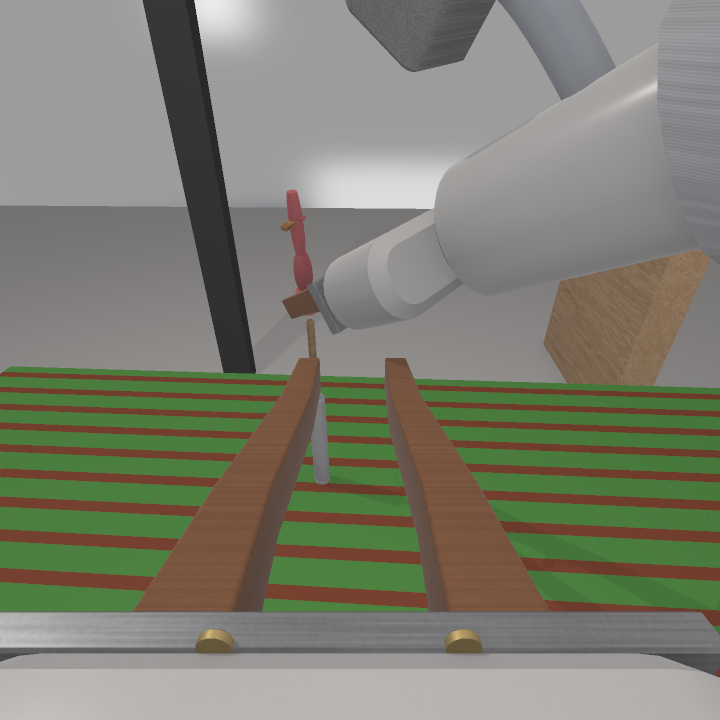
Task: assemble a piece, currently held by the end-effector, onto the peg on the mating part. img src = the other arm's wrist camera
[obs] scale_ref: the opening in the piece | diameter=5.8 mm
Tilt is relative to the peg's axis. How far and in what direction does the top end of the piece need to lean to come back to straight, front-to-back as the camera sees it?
10° away from the camera

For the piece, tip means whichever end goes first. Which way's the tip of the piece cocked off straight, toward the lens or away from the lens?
Away

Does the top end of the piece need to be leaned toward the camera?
No

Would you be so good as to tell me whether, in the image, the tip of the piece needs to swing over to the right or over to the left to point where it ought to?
It needs to swing 3° over to the left.

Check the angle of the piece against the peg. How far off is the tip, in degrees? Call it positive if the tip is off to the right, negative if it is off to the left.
+3°

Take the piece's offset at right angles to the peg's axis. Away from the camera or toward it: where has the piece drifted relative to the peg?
Away from it

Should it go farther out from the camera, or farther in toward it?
Farther in toward the camera, 2.8 mm.
